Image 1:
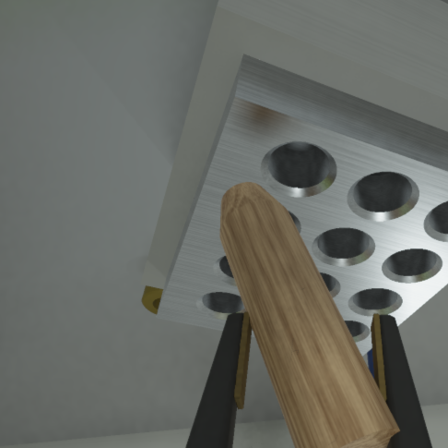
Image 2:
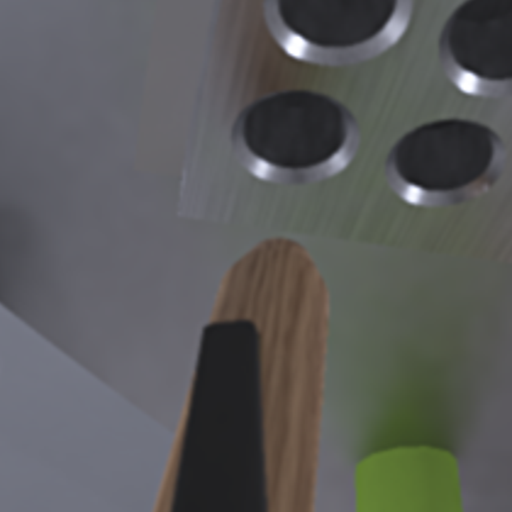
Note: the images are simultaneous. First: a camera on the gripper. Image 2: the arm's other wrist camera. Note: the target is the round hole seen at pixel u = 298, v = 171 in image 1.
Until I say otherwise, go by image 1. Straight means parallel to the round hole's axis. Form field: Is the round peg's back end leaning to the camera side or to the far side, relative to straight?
The back end leans 5° to the camera side.
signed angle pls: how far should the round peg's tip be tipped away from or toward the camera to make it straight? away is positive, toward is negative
-5°
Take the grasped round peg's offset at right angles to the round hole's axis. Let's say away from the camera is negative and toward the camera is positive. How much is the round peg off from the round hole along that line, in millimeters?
+3.6 mm
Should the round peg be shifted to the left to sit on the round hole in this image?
No
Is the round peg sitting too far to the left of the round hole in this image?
Yes
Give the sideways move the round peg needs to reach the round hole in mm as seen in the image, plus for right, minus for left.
+14.5 mm
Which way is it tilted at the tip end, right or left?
left
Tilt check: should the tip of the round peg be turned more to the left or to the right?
right
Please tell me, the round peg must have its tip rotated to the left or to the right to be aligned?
To the right.
